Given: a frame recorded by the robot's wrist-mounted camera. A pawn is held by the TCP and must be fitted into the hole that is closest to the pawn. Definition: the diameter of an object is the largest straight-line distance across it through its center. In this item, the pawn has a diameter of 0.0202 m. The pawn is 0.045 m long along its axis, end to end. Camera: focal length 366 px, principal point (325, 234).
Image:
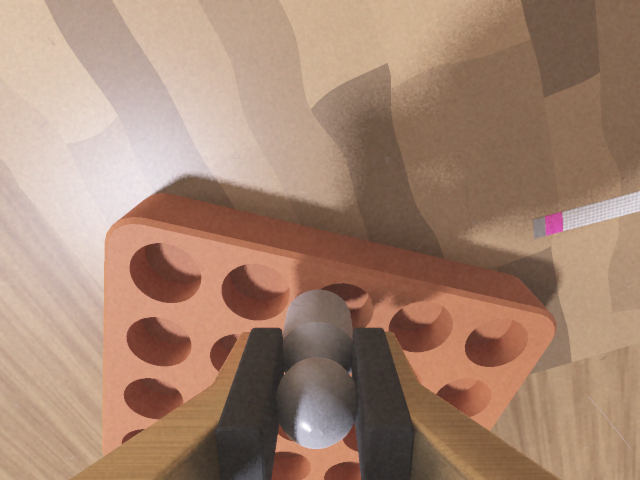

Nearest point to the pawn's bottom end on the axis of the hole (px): (341, 318)

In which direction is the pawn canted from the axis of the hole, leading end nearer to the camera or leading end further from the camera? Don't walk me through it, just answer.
Further

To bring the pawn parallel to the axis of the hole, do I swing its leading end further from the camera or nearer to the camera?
Nearer
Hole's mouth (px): (340, 311)

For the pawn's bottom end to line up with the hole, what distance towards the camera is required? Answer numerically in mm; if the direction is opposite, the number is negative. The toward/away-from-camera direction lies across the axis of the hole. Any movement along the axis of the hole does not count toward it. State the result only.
-0.4
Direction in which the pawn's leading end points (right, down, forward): [-0.01, -0.28, 0.96]
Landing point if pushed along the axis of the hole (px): (318, 311)
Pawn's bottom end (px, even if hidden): (318, 318)
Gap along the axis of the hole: 3.7 mm
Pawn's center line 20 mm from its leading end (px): (317, 356)
